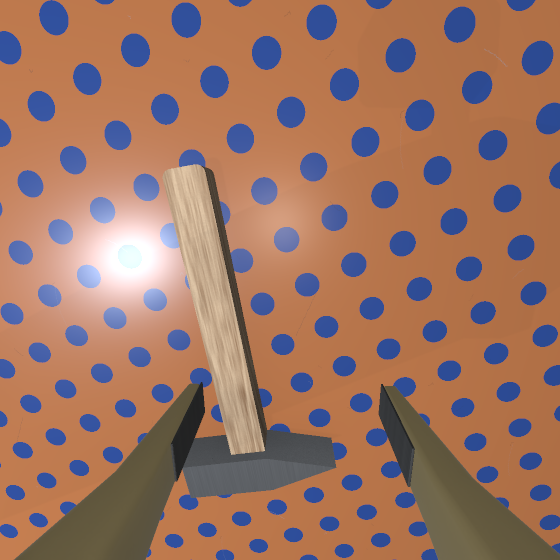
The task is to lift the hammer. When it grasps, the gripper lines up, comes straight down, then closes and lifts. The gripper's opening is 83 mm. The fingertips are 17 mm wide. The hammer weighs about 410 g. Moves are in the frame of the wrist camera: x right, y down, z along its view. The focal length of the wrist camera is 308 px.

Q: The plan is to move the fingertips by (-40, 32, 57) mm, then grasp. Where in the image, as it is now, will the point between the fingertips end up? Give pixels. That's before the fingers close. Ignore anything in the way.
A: (227, 413)

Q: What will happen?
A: It's held firmly, and lifts cleanly.
